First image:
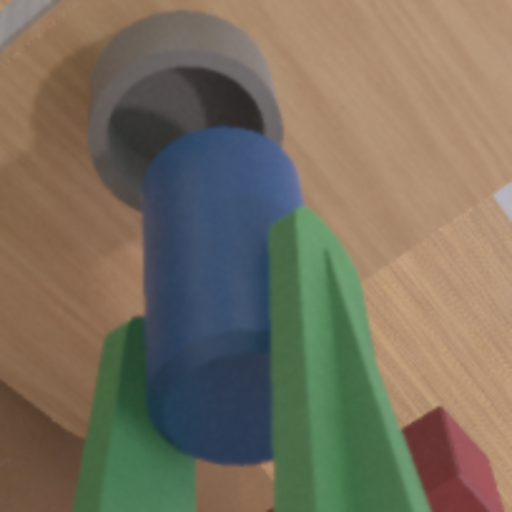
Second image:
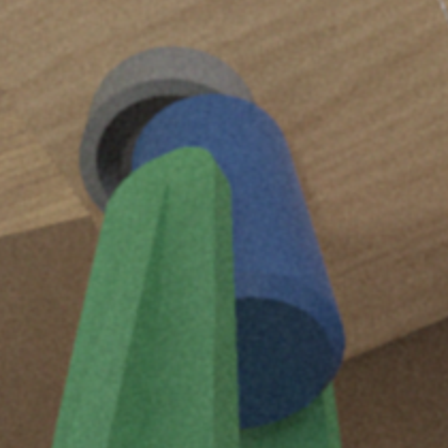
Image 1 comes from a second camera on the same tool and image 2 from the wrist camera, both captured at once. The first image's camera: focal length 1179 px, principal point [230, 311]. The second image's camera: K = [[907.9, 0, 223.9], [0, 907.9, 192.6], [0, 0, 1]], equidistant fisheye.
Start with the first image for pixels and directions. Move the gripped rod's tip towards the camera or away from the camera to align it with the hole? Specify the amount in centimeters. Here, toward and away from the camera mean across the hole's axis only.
Towards, 0.63 cm
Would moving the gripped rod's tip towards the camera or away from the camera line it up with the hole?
Towards
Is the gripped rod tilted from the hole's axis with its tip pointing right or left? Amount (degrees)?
Right, 1.3 deg
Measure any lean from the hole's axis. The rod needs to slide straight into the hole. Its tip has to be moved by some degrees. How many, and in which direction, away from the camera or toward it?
4.4 degrees, away from the camera.
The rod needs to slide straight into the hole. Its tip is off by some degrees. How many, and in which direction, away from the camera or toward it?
4.4 degrees, toward the camera.
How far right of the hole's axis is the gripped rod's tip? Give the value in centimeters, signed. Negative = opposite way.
0.43
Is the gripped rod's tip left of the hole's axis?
No
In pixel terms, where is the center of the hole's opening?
[186, 139]
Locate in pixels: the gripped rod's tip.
[220, 187]
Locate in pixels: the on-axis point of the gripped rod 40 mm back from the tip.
[239, 362]
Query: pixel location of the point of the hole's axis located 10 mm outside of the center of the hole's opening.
[190, 171]
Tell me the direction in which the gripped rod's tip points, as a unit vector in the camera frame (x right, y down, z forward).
[-0.07, -0.67, 0.74]
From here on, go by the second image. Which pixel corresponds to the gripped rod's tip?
[210, 159]
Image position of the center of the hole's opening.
[170, 163]
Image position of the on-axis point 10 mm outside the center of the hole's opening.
[168, 193]
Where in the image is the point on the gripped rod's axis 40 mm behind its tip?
[235, 317]
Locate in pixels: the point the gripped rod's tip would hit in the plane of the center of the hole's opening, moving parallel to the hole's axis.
[209, 143]
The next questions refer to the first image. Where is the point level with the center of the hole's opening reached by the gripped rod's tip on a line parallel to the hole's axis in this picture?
[217, 169]
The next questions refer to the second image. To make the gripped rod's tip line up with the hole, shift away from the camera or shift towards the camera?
Away
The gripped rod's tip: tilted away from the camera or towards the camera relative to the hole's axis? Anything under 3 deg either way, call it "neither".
neither
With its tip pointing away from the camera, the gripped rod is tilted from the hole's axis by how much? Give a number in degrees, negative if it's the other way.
-1.5
